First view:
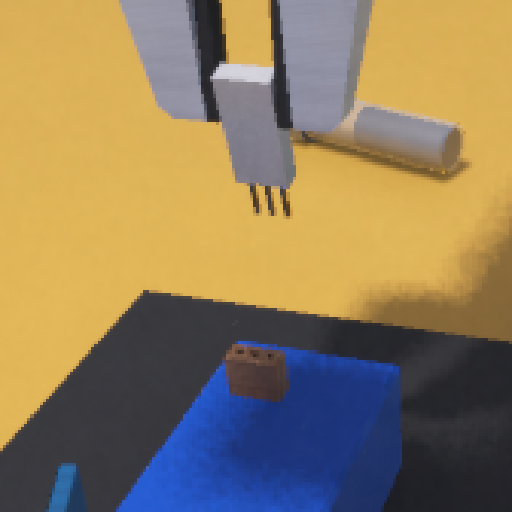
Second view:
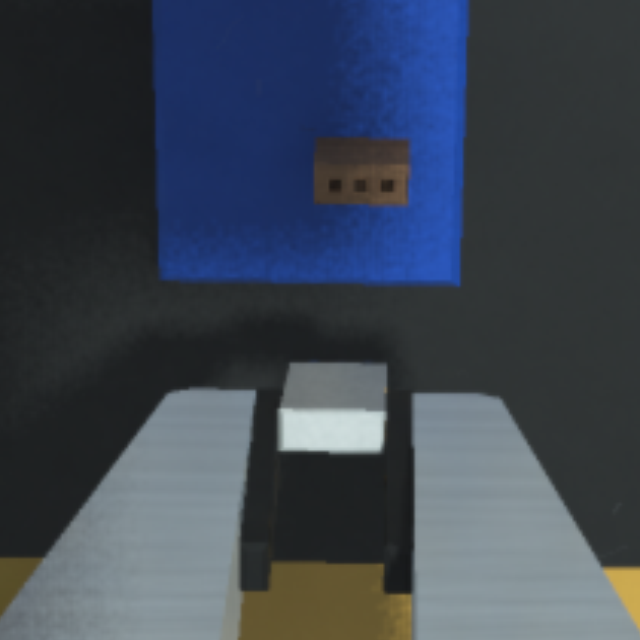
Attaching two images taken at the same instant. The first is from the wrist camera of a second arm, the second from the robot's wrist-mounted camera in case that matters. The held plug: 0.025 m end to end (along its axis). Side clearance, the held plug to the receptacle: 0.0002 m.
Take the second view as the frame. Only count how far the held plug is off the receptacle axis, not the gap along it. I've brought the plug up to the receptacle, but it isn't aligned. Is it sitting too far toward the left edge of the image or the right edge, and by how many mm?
The left edge, 1 mm
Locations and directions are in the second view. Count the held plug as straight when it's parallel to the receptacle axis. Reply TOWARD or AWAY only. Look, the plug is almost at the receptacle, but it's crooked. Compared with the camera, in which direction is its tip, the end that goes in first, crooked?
AWAY
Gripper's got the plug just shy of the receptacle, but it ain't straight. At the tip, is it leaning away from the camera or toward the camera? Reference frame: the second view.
Away
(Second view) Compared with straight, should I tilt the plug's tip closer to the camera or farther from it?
Closer to the camera.
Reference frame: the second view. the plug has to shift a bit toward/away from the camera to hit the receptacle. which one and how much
toward, 10 mm
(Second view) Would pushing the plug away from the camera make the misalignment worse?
Yes
